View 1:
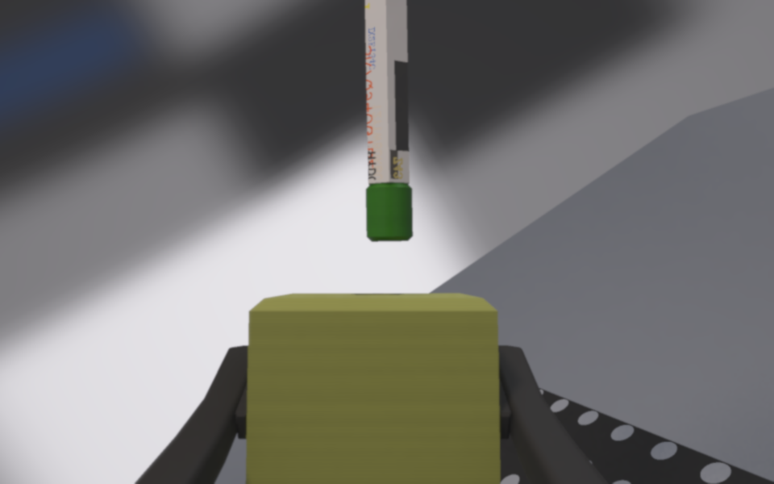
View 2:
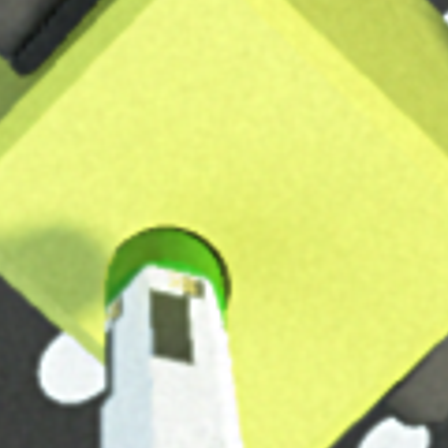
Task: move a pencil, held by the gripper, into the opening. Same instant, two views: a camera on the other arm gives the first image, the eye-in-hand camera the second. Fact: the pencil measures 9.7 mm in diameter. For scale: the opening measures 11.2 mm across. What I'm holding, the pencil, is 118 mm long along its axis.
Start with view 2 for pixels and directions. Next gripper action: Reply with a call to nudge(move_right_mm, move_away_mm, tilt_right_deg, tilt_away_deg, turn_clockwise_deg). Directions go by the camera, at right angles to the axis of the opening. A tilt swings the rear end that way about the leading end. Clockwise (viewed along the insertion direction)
nudge(0.4, 3.9, -3, 3, 0)
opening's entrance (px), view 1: (377, 294)
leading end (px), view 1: (389, 241)
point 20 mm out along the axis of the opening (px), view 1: (377, 199)
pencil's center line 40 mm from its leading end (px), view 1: (386, 47)
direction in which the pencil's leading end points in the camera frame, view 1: [0.02, 1.00, 0.00]
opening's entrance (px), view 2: (167, 287)
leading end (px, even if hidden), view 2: (163, 283)
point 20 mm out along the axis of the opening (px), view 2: (155, 363)
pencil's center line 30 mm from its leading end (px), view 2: (169, 393)
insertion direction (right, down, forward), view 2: [0.02, -0.33, 0.95]
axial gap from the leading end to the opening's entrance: 11 mm
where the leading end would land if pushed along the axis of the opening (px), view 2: (169, 244)
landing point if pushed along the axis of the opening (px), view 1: (389, 294)
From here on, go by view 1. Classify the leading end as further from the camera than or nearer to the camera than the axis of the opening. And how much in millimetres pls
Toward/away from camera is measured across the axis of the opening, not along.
nearer, 3 mm
